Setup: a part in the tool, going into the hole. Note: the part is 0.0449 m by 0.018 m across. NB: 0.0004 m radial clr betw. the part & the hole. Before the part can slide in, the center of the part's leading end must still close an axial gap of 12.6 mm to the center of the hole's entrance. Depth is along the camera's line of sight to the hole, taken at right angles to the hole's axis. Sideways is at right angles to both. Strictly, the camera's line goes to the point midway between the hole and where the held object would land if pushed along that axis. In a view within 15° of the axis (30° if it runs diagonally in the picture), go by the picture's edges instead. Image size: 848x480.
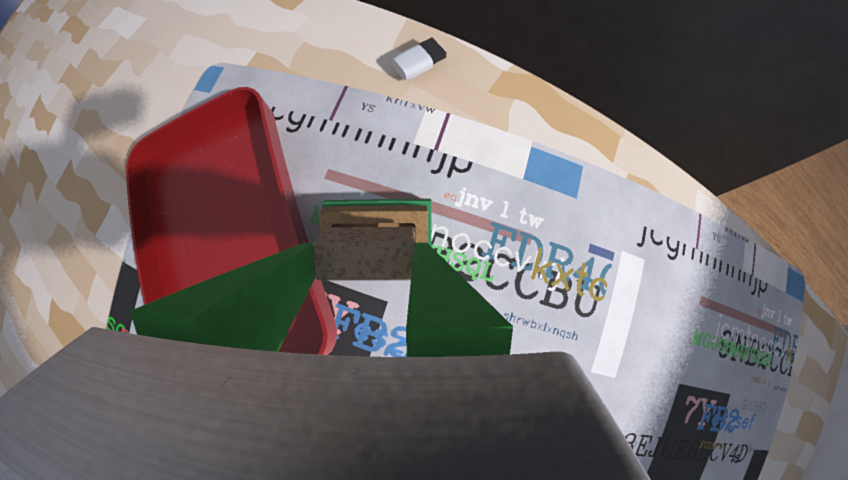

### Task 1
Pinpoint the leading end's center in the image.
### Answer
(370, 244)
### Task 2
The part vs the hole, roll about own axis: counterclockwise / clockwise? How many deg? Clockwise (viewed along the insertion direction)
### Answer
0°
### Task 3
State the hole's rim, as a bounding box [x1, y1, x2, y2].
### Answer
[331, 222, 415, 256]
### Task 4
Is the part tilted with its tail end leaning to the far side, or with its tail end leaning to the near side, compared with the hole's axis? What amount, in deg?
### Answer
far side, 1°
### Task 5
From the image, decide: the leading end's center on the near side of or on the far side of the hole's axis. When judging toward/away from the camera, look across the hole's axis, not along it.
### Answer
near side
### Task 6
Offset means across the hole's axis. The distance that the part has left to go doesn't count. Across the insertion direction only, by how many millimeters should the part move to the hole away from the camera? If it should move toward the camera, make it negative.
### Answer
+1.2 mm
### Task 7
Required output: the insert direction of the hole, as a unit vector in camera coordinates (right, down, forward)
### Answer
[-0.02, -0.26, 0.96]
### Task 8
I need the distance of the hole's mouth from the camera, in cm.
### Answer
19.9 cm
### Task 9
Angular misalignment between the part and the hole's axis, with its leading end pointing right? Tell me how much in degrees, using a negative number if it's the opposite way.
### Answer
0
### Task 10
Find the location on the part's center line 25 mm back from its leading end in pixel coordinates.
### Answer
(363, 260)
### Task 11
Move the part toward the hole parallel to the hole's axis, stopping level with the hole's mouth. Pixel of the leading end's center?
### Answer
(373, 237)
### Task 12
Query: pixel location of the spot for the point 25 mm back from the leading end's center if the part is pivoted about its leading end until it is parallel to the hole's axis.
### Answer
(363, 259)
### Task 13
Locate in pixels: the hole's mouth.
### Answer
(373, 240)
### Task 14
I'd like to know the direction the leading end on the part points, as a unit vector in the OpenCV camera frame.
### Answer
[-0.02, -0.28, 0.96]
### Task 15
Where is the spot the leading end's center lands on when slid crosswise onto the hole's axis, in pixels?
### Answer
(370, 246)
